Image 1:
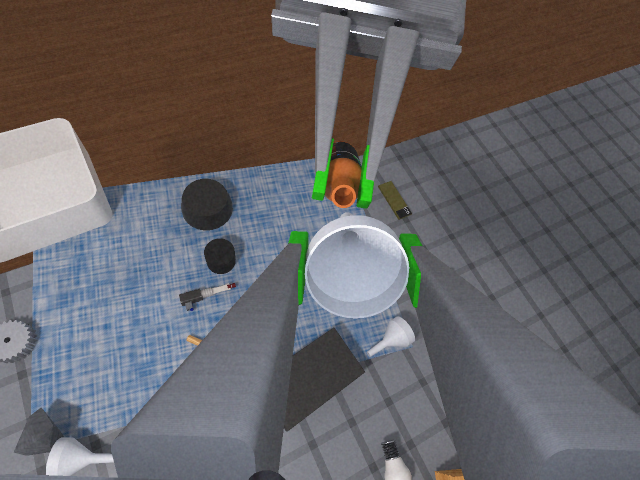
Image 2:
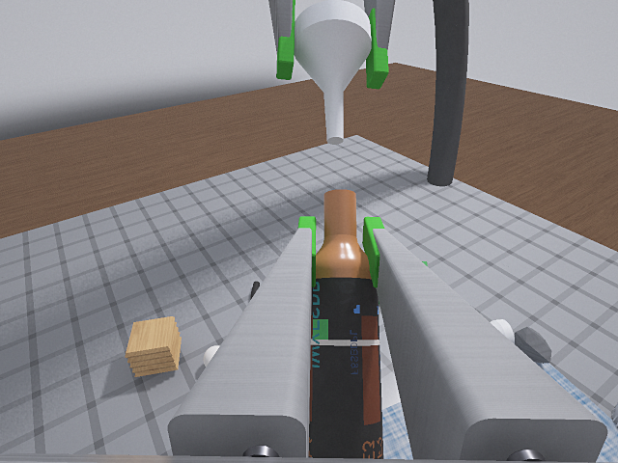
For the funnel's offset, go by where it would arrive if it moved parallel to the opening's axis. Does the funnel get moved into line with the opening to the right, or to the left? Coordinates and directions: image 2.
right

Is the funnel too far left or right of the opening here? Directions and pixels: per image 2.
left

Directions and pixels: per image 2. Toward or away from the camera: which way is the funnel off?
Away from the camera

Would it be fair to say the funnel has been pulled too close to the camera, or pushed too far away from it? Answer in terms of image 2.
pushed
